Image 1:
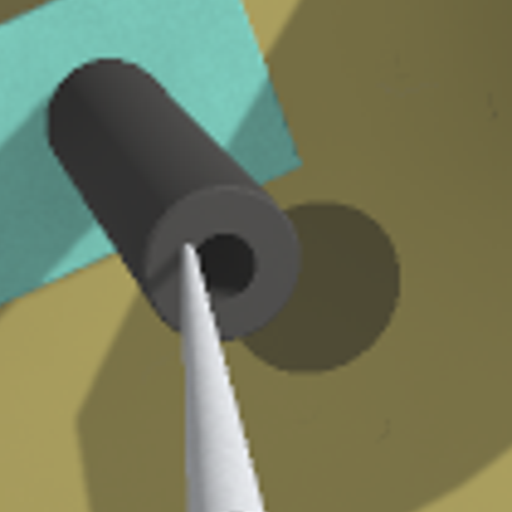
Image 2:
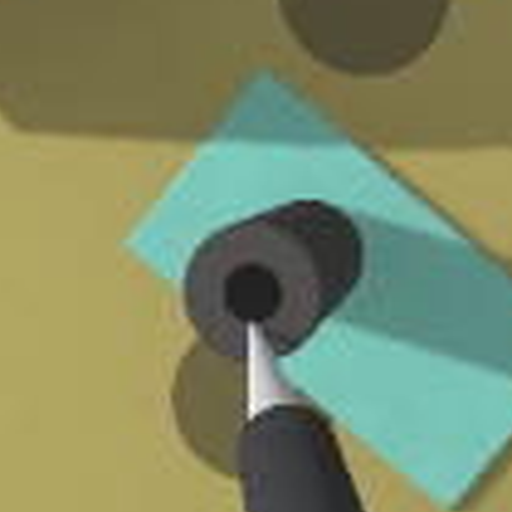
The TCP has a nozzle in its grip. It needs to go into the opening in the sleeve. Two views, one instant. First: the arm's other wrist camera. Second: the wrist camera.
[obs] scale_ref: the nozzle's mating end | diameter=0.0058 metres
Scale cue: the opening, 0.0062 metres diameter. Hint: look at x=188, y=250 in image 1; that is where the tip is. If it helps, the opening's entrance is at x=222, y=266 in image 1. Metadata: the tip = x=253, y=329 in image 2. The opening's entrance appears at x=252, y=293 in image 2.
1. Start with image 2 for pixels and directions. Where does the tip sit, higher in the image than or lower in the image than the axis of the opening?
Lower

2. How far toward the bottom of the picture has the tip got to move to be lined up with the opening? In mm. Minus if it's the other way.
-3.7

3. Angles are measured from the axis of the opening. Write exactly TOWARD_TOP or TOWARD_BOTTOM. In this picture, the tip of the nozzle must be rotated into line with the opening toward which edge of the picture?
TOWARD_BOTTOM

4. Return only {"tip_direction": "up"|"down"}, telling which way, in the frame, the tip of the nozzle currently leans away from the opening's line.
{"tip_direction": "up"}
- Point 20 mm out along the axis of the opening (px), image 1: x=280, y=338
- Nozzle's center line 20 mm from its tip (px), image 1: x=202, y=350
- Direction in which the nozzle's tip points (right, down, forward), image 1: [-0.06, -0.53, 0.85]
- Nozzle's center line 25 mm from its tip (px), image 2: x=267, y=380
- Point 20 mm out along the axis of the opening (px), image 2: x=225, y=311
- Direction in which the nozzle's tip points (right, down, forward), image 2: [-0.18, -0.34, 0.92]
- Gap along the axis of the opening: 0.3 mm
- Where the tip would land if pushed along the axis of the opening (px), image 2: x=253, y=329
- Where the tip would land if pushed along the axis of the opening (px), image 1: x=187, y=249

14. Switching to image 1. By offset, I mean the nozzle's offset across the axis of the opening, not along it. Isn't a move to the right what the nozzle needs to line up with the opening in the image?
Yes

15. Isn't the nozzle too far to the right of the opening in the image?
No

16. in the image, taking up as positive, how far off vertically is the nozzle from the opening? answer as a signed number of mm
+1.8 mm
